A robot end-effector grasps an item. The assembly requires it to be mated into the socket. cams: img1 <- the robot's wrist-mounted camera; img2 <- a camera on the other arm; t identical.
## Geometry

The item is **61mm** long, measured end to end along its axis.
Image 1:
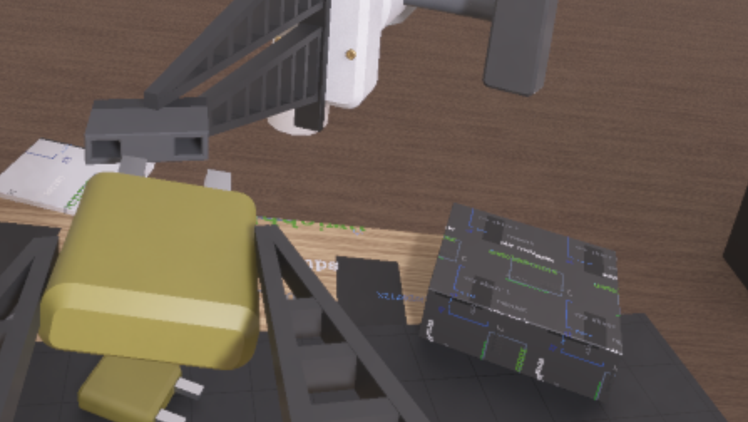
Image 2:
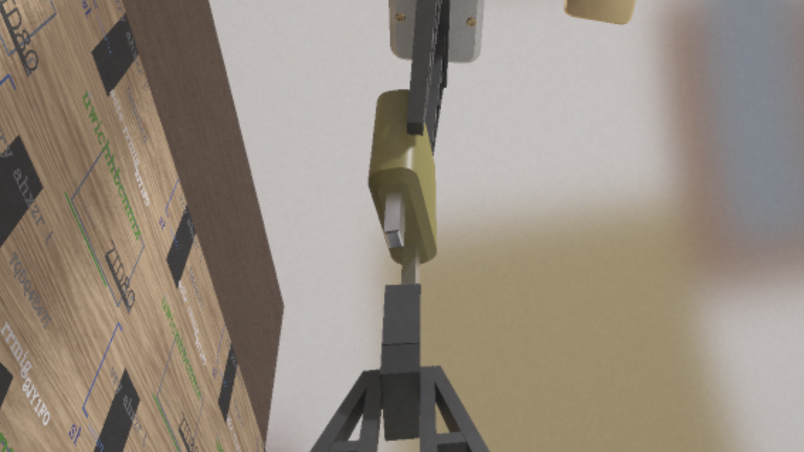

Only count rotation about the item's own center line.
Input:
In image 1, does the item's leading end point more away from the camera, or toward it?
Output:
Away
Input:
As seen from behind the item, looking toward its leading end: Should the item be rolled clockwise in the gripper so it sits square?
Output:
No
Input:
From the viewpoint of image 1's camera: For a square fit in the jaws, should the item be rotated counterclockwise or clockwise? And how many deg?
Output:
11 deg counterclockwise
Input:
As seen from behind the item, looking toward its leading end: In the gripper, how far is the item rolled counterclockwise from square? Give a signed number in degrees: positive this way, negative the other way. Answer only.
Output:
-11
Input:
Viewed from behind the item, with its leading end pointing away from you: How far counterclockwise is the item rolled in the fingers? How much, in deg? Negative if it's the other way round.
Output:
-11
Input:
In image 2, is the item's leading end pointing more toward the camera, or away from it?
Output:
Toward
